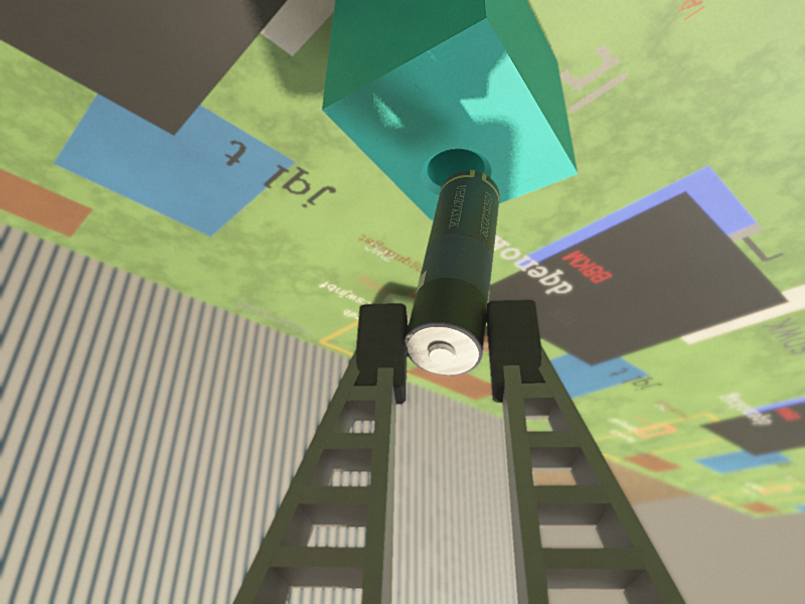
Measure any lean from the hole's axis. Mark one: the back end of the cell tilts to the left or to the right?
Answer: left
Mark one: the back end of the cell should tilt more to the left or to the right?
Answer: right
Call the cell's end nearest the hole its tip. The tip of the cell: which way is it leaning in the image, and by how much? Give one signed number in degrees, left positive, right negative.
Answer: -7.6°
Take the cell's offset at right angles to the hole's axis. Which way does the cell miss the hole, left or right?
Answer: right
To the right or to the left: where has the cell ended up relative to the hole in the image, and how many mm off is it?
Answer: To the right, 3.1 mm
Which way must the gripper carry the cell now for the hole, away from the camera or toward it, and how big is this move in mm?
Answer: Away from the camera, 4.5 mm.
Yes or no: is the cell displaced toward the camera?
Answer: Yes
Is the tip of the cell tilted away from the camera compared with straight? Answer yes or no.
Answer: yes
